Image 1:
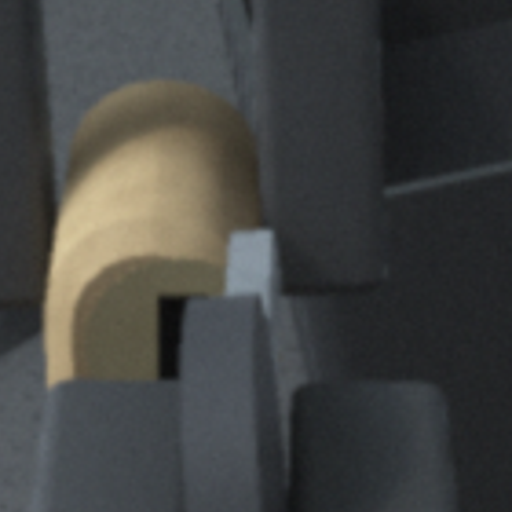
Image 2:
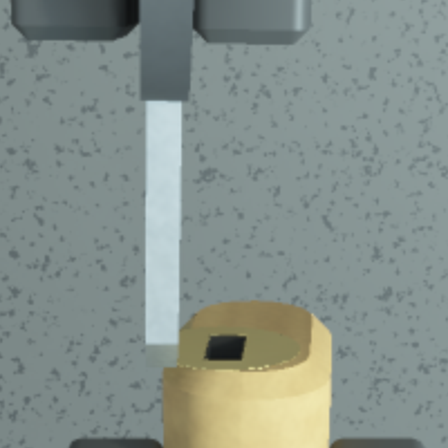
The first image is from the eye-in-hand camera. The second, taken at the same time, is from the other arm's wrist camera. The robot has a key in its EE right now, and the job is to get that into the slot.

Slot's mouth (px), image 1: (182, 346)
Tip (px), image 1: (258, 263)
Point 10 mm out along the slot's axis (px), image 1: (178, 420)
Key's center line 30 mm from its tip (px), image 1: (245, 486)
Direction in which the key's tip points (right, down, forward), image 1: [0.01, -0.49, 0.87]
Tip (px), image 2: (160, 363)
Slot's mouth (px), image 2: (225, 347)
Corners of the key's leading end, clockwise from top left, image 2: (145, 358), (176, 359), (177, 367), (145, 367)
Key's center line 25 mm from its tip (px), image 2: (164, 59)
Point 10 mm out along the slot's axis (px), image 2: (226, 235)
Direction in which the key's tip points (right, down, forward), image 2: [-0.03, 0.91, 0.41]
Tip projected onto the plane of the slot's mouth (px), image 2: (161, 368)
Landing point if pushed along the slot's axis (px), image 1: (258, 260)

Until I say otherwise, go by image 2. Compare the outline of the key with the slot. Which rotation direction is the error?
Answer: Counterclockwise

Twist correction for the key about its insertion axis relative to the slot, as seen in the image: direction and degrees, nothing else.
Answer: clockwise 7°

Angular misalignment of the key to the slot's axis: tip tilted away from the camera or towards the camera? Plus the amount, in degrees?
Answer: Away, 2°

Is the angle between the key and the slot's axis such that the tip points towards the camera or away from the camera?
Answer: Away

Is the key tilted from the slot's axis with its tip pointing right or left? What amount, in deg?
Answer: Left, 1°

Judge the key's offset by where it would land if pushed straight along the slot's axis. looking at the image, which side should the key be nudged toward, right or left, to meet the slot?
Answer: right

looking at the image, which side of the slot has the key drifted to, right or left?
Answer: left

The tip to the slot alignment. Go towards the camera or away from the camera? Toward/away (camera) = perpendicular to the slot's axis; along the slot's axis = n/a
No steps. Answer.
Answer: Away

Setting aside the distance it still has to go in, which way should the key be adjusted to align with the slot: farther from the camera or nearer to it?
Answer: Farther

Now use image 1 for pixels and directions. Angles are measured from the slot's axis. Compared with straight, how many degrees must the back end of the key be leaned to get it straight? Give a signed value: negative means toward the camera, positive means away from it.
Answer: +2°

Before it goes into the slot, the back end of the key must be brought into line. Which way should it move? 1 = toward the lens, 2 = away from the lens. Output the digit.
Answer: 2
